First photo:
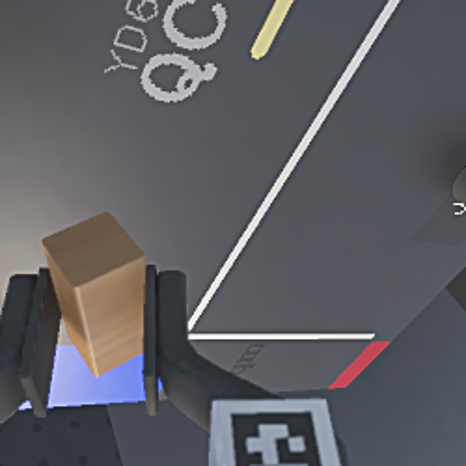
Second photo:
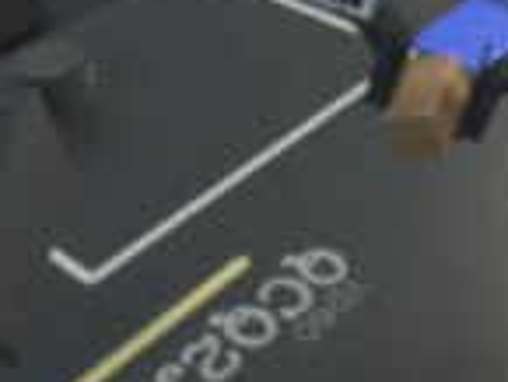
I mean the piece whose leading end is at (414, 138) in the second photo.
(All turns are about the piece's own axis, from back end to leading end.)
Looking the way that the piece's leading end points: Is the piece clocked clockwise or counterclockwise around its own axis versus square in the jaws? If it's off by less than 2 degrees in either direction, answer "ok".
clockwise
